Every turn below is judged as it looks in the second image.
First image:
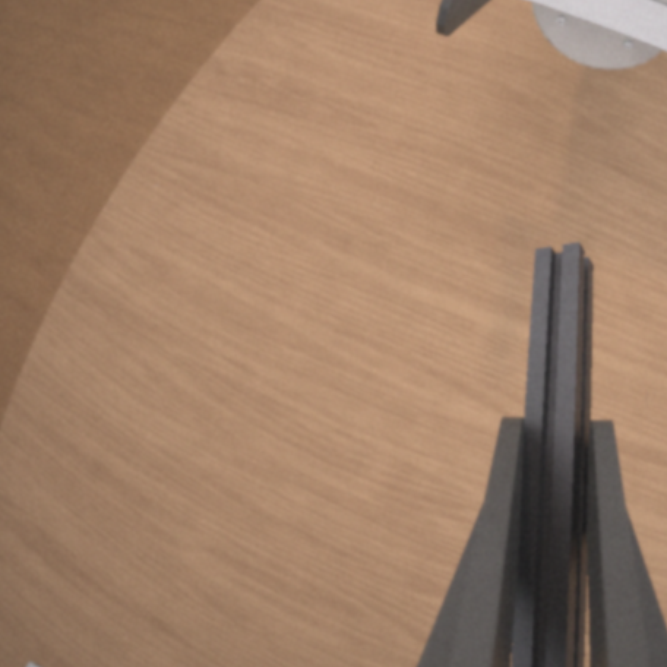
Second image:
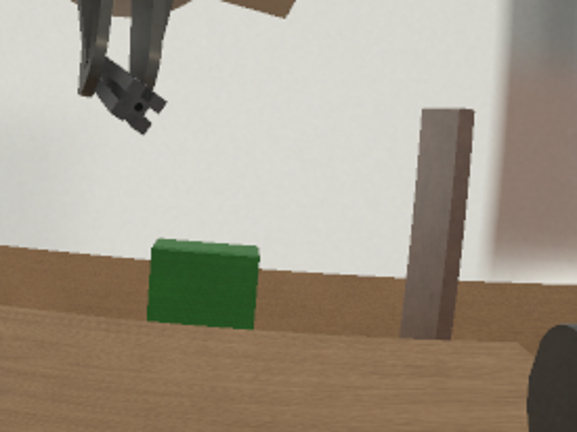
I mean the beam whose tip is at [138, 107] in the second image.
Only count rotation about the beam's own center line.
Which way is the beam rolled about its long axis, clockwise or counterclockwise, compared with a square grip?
Clockwise
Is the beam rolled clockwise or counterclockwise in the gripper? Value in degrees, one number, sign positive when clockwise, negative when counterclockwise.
21
